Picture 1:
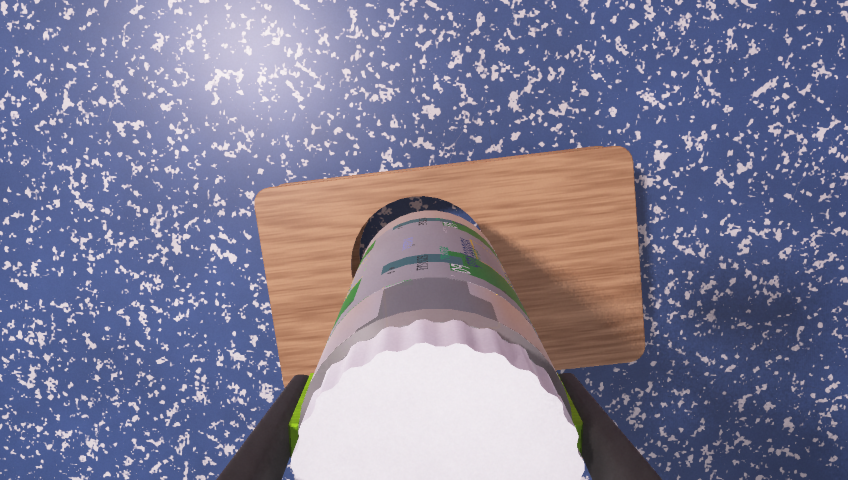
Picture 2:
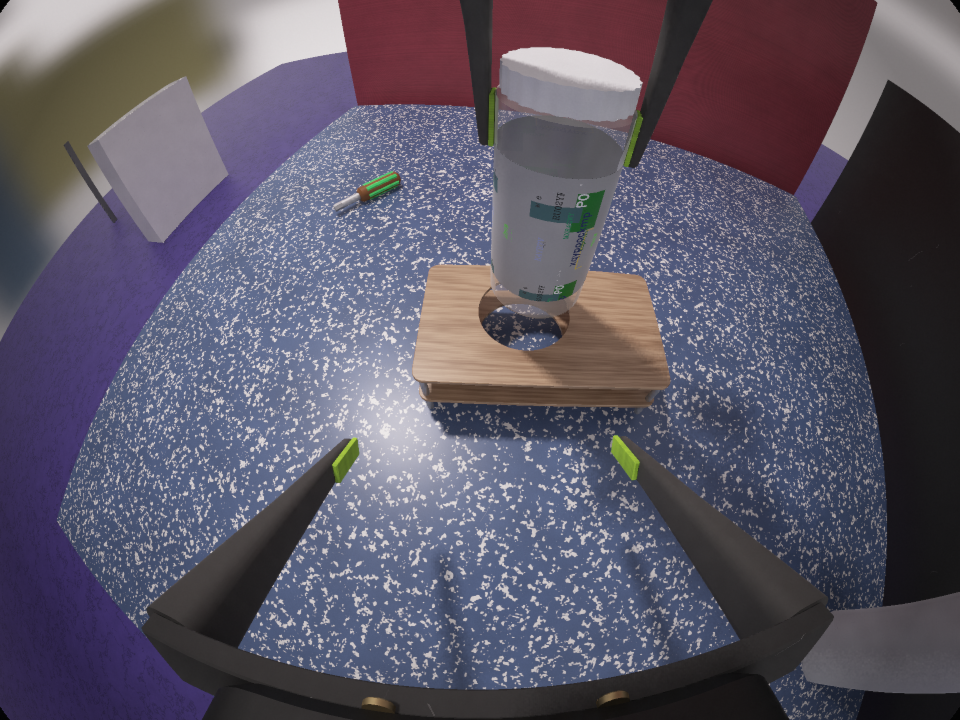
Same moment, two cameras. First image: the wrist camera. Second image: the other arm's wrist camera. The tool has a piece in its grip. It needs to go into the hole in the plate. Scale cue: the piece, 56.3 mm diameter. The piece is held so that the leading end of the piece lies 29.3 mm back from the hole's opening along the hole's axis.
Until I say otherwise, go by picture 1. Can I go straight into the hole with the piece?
No. Tilt the piece's rear end 3° up in the image, pivoting on its leading end. Move the piece 4.4 mm left. Then guide it straight in.
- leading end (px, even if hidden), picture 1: [429, 278]
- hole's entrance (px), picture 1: [420, 266]
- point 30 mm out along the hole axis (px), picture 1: [418, 280]
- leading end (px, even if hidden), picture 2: [535, 282]
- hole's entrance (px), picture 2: [524, 311]
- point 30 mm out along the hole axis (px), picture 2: [528, 281]
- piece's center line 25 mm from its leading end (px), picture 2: [540, 254]
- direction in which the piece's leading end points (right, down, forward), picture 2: [0.00, 0.45, 0.89]
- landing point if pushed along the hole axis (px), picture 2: [531, 311]
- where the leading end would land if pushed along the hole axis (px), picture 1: [430, 264]
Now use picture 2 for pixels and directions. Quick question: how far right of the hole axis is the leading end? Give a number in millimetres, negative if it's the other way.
+4.3
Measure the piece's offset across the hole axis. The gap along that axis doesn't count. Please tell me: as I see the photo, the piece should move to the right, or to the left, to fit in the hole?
To the left
